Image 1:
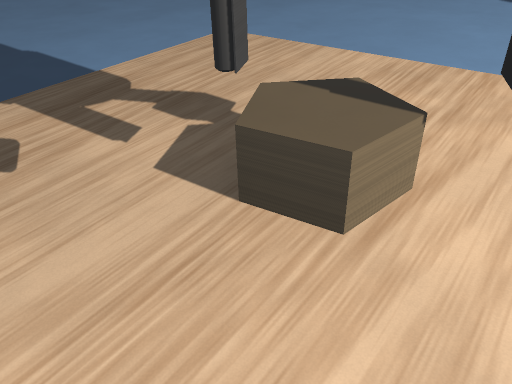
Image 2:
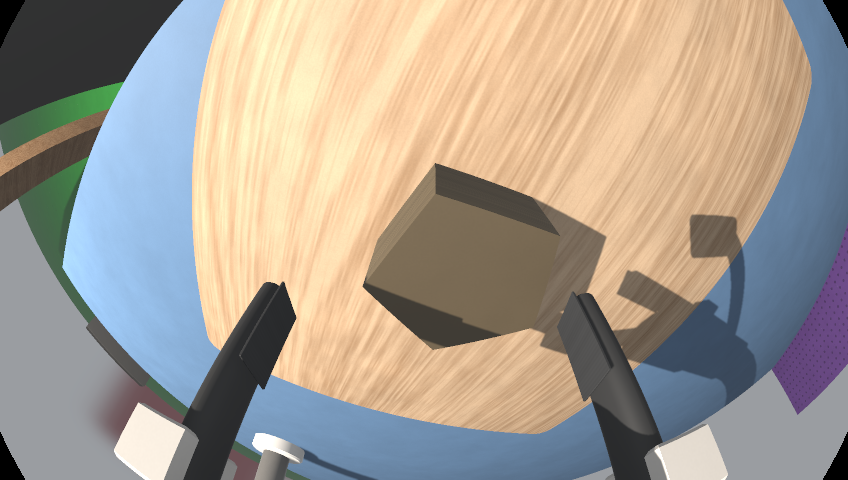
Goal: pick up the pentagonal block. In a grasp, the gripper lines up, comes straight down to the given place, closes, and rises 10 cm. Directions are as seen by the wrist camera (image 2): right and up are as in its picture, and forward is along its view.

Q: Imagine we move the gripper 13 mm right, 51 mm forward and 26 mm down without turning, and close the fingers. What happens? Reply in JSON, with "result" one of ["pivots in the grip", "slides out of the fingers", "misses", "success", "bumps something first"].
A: {"result": "slides out of the fingers"}

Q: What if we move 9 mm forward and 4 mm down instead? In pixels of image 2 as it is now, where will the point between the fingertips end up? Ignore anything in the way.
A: (427, 313)

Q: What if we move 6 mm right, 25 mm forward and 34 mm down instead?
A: (439, 368)

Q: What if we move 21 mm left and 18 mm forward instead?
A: (375, 299)

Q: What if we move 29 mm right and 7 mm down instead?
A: (510, 326)

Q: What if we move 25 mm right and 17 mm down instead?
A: (498, 353)

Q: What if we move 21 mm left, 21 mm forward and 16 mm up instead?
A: (376, 259)

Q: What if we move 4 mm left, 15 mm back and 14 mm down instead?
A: (413, 367)
